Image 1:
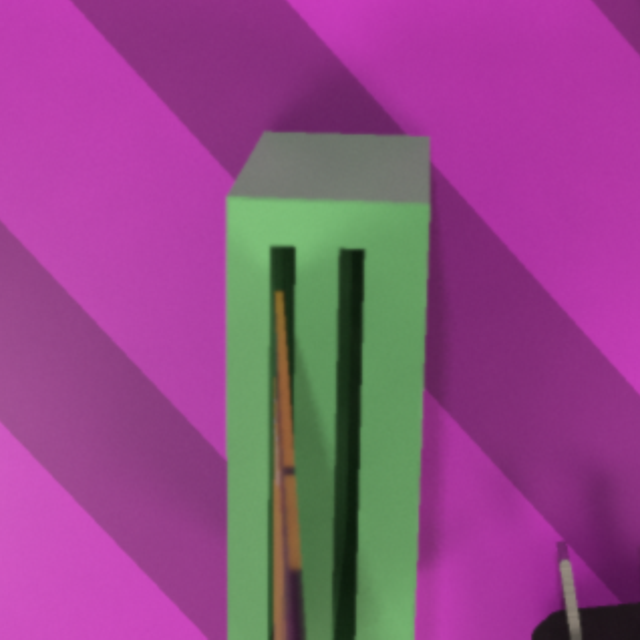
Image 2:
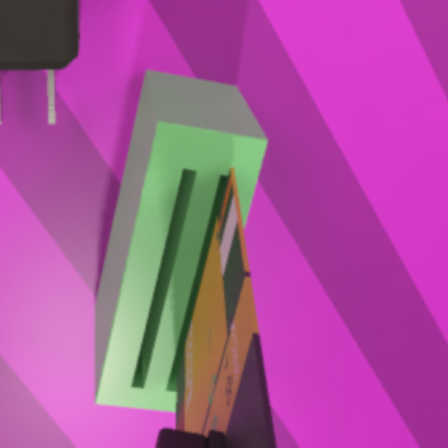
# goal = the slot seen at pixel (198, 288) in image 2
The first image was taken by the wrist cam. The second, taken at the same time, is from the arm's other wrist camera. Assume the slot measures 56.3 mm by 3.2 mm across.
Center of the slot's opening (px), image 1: (280, 459)
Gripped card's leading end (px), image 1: (277, 494)
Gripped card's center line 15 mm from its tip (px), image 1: (280, 558)
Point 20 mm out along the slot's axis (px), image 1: (261, 537)
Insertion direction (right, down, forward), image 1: [0.13, -0.23, 0.96]
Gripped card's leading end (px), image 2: (204, 278)
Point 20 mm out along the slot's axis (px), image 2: (211, 343)
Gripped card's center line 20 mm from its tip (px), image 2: (205, 329)
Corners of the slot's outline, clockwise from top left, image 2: (220, 174), (234, 176), (178, 392), (165, 391)
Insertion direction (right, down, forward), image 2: [-0.12, -0.30, 0.95]
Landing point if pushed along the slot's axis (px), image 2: (203, 273)
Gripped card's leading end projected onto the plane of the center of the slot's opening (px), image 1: (279, 487)

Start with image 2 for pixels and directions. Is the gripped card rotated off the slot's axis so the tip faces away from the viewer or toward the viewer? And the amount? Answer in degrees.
4 deg away

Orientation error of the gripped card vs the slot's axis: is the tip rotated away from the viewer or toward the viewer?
Away

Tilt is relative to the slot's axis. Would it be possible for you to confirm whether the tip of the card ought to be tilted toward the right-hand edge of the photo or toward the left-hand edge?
It ought to be tilted toward the left-hand edge.

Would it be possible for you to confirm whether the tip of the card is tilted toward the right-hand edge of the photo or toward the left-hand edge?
It is tilted toward the right-hand edge.

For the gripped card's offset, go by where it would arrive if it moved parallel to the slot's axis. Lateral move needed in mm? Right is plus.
-2 mm

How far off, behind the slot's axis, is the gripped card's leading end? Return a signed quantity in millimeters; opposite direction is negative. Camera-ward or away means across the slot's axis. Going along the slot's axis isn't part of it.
-3

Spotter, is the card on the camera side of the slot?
Yes

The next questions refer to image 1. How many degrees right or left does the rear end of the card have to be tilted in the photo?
7° left.

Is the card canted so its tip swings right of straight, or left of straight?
Left

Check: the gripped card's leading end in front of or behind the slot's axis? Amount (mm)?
4 mm behind

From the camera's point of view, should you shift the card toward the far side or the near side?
The near side
